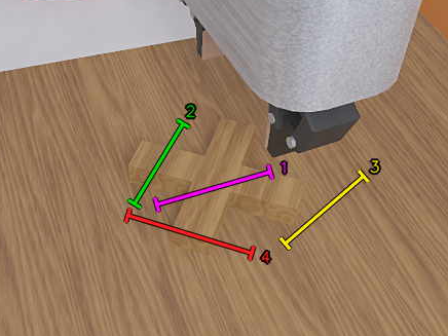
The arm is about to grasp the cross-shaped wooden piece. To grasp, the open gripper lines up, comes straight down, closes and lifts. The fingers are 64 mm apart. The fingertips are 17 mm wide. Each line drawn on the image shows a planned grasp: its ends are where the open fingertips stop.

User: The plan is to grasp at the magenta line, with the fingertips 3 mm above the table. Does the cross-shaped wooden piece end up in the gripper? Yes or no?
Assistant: Yes
